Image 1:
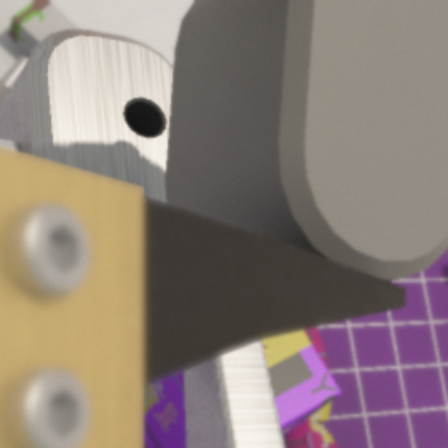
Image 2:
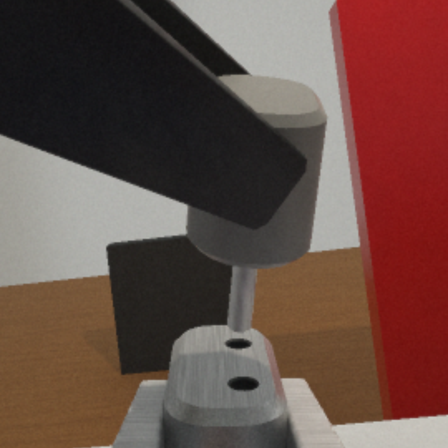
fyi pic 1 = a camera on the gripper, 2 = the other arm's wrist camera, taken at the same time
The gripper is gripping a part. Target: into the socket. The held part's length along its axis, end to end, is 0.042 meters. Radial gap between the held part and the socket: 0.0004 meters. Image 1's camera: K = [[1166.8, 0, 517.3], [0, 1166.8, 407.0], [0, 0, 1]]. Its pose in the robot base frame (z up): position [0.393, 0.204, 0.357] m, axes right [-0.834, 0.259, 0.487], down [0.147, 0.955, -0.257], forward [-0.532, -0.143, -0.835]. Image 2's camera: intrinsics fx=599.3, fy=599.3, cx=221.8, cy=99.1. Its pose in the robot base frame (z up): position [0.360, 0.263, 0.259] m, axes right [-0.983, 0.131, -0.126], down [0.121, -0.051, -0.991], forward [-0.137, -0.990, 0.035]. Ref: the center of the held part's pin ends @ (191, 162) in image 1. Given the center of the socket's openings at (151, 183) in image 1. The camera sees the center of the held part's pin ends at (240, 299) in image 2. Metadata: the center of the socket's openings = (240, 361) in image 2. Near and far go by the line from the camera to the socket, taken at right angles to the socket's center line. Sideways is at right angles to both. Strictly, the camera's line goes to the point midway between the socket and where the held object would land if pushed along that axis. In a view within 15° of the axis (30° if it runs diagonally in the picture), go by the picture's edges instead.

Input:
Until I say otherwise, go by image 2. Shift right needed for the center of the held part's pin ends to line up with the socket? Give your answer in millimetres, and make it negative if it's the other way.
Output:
0.0
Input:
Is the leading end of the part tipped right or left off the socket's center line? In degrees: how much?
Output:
6° left
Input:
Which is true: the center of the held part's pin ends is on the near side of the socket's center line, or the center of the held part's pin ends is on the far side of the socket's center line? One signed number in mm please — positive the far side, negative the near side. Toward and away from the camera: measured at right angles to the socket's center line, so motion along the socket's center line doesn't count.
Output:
-2.7
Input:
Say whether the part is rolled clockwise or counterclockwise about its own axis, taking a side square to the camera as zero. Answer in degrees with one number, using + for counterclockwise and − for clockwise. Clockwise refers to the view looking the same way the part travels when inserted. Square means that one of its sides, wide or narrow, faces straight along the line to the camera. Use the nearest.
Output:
1
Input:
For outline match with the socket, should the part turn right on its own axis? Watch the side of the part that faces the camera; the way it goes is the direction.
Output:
Yes
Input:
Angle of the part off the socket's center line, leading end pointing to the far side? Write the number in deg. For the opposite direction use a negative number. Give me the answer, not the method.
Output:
13
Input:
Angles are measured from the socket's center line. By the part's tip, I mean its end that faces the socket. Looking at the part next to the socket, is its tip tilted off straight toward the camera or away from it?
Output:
Its tip is tilted off away from the camera.
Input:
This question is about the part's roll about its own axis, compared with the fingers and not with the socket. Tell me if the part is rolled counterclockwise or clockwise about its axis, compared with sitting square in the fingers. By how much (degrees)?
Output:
4° clockwise
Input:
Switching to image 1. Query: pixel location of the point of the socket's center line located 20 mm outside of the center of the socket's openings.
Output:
(209, 120)
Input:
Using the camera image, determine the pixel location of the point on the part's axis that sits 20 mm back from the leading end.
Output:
(274, 134)
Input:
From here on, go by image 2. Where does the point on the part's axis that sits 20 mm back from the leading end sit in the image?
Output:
(250, 205)
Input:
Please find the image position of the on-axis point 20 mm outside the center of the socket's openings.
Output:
(240, 263)
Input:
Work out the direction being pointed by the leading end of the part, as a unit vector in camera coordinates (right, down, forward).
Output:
[-0.09, 0.97, 0.22]
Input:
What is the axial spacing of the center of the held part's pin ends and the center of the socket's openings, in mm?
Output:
13.5
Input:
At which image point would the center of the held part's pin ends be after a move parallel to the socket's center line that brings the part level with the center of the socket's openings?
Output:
(240, 367)
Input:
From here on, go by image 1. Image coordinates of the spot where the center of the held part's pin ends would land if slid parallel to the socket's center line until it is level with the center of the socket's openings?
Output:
(152, 202)
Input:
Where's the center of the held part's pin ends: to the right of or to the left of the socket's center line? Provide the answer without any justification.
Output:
Right
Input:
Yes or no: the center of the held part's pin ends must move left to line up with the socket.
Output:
Yes
